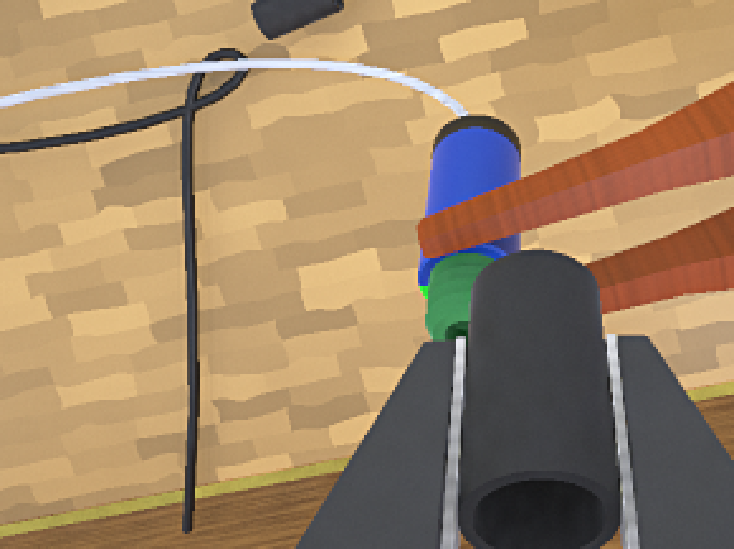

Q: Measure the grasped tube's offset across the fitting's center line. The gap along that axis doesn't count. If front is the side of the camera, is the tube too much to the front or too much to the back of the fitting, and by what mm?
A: Too much to the front, 29.0 mm.
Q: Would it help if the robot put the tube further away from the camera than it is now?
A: Yes
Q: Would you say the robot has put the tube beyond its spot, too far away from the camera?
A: No
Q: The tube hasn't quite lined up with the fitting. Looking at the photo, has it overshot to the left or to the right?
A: It has overshot to the right.
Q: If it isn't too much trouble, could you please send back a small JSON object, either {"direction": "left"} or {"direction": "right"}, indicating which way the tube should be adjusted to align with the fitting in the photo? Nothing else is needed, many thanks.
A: {"direction": "left"}
